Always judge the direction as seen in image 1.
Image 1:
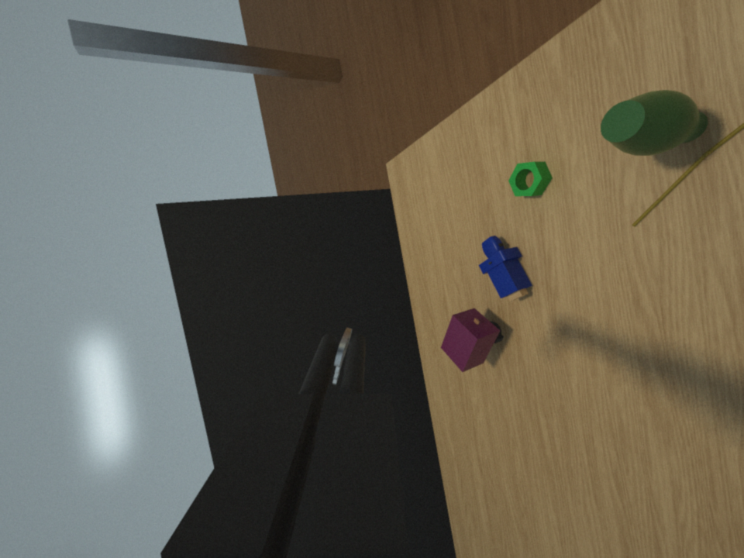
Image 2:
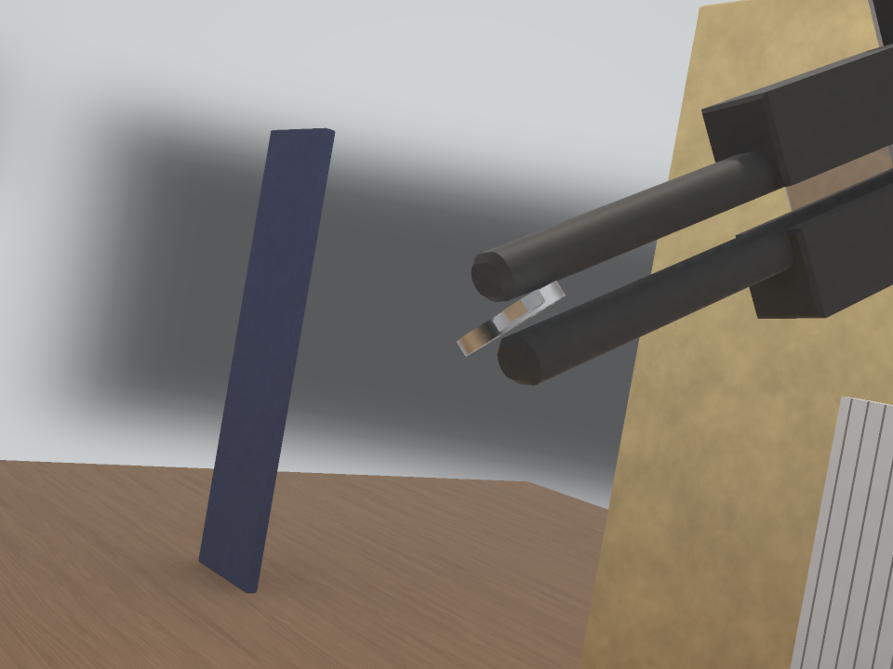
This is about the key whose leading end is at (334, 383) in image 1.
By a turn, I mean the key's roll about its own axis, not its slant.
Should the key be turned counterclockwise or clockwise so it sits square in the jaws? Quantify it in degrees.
13° counterclockwise
